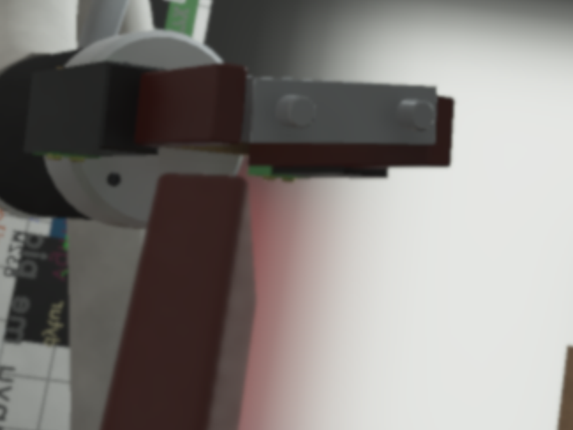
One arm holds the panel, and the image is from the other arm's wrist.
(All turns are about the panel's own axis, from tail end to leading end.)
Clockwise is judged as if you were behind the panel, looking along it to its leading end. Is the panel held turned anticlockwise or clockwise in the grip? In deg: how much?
5° clockwise

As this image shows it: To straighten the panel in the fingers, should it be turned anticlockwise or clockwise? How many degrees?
5° clockwise

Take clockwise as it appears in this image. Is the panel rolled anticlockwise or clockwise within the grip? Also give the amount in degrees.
5° anticlockwise
